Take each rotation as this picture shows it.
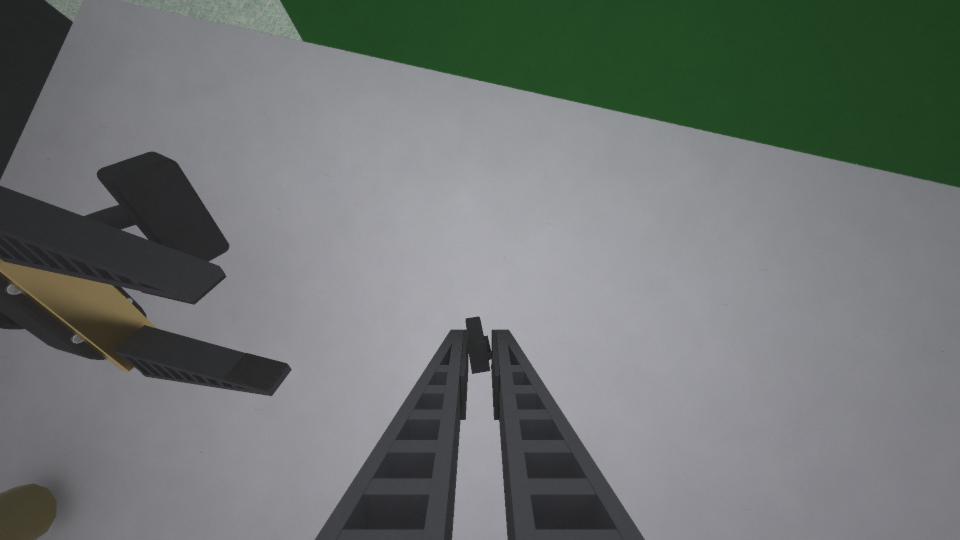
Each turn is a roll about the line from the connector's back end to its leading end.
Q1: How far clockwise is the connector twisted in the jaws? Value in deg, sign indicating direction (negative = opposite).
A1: -7.5

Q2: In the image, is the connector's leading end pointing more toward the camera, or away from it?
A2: Away
